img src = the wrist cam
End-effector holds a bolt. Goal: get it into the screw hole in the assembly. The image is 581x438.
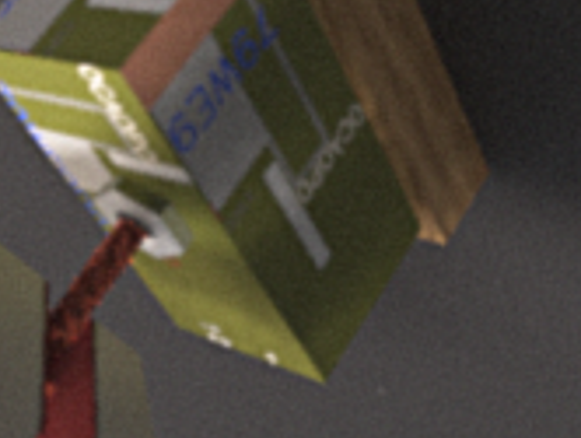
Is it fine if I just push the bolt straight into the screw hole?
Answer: Yes. It's lined up and straight, so guide it straight in.

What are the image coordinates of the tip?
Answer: (133, 228)

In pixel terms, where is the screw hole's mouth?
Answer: (135, 227)

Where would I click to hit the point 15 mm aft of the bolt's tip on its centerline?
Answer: (57, 331)

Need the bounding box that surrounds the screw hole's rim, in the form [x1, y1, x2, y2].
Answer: [118, 213, 153, 241]

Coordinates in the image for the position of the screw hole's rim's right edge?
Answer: (153, 240)

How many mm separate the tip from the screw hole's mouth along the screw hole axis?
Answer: 0.2 mm

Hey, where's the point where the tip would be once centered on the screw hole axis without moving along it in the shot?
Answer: (135, 228)

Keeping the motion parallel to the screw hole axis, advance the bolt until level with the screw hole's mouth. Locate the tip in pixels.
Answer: (134, 227)
